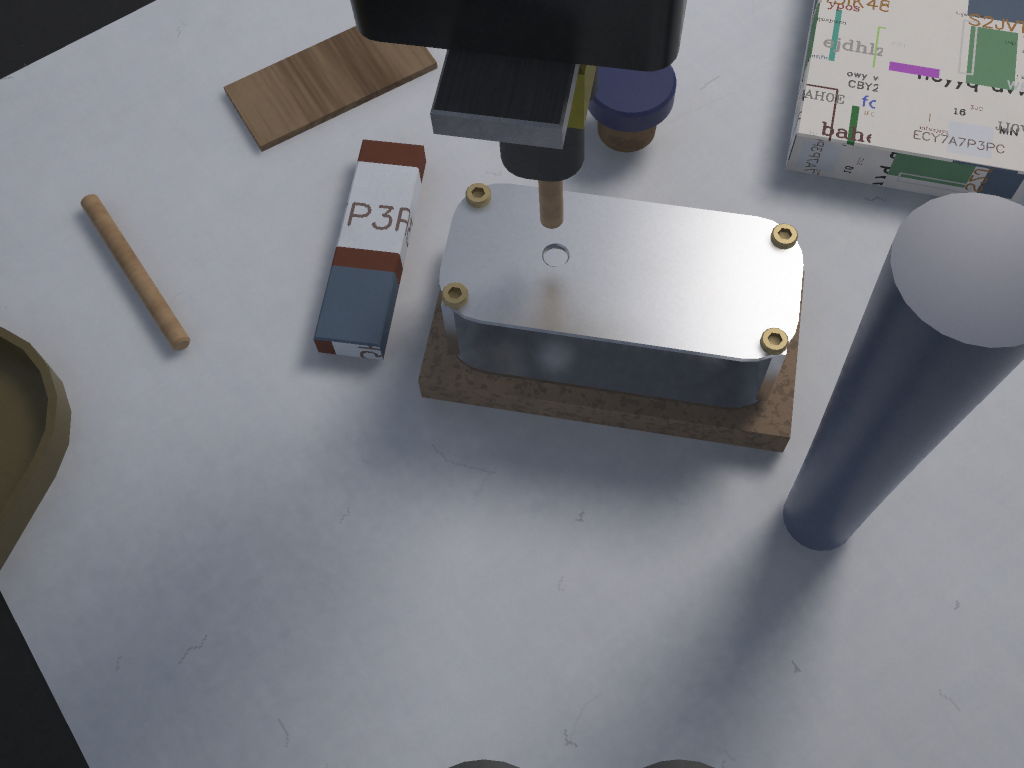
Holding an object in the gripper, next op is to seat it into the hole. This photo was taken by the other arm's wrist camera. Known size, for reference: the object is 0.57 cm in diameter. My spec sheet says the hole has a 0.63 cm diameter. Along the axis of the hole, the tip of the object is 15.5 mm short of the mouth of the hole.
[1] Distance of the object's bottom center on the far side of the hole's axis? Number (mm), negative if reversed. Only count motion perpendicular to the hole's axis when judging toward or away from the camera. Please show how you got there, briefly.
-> Bottom at [551, 220], hole at [555, 255]
Gap along the axis ≈ 15.5 mm
Pushed straight in, it lands at [551, 254]
Its miss has a component of 0.8 px away from the camera
Scale that way ≈ 3.36 px/mm
Offset = 0.8 / 3.36 = 0.2 mm
Final answer: 0.2

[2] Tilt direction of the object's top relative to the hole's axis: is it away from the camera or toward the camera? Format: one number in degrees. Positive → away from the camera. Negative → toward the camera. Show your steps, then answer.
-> If it were straight, the object would be seen about 33° from end-on
It's seen about 34° from end-on
Its top leans 34 - 33 = 1° away from the camera, so its bottom points toward the camera
Final answer: 1
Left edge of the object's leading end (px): [543, 220]
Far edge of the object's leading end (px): [551, 213]
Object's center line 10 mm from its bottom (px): [551, 196]
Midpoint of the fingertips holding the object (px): [550, 122]
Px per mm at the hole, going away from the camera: 3.4
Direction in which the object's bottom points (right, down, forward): [0.05, 0.43, 0.90]
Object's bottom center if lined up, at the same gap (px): [556, 221]
